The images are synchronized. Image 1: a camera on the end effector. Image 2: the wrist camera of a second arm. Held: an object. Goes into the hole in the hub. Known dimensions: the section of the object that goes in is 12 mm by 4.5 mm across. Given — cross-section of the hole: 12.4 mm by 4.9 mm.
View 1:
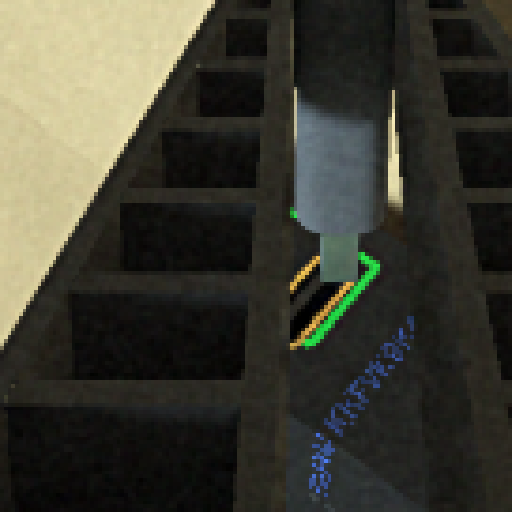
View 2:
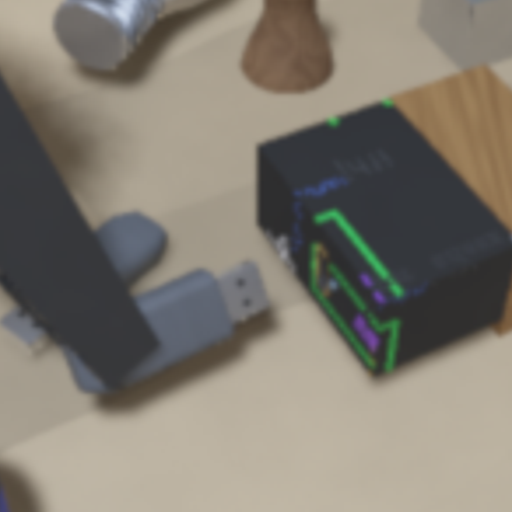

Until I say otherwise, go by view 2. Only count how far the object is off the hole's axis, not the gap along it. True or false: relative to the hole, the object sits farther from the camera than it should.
True
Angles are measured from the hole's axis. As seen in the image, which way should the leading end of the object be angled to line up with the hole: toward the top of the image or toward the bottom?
bottom
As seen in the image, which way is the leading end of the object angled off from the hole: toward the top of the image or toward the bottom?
top
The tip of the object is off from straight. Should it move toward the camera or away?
toward
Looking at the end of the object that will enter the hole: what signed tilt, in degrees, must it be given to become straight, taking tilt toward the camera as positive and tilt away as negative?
2°
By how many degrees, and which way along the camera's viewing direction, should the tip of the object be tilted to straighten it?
2° toward the camera
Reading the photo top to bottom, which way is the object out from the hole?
Toward the top
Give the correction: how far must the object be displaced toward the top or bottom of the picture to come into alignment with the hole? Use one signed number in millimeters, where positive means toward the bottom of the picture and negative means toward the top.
+3.0 mm
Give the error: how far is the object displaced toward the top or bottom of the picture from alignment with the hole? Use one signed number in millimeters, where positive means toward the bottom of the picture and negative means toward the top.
-3.0 mm
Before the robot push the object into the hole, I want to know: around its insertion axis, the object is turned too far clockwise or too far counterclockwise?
Too far counterclockwise
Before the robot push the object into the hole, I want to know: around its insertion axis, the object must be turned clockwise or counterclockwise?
Clockwise
